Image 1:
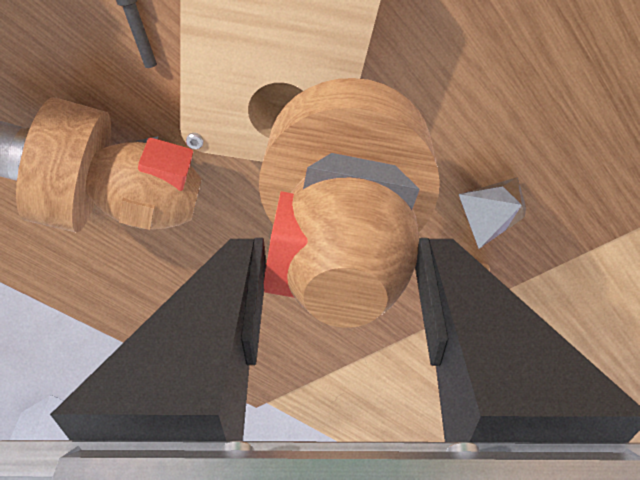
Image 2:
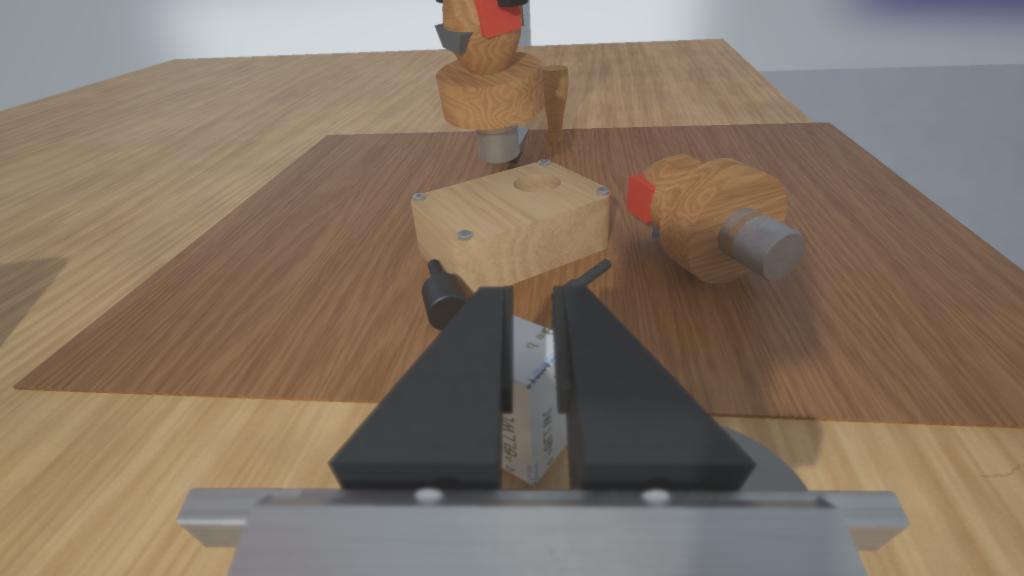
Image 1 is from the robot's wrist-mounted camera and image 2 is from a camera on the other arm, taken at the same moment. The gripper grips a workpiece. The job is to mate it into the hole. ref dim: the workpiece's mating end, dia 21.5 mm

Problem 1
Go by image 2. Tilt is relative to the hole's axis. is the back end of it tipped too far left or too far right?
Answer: left
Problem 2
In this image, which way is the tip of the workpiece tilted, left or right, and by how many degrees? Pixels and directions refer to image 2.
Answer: Right, 3 degrees
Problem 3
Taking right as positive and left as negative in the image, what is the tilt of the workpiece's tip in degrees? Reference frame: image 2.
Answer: 3°
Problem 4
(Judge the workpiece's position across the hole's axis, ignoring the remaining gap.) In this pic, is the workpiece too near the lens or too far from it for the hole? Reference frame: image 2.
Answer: Too far
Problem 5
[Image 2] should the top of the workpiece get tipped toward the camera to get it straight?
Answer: no
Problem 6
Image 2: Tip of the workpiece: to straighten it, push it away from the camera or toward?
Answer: Toward
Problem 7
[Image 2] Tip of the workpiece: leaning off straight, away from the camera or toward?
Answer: Away
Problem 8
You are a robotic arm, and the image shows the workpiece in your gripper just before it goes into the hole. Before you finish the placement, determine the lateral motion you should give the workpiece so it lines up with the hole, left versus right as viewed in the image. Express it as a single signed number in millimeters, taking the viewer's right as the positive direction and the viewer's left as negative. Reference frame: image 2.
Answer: +18.7 mm
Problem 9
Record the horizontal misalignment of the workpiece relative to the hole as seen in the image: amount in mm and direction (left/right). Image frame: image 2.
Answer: 18.7 mm left
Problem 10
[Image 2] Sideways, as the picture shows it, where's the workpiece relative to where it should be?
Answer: Too far left
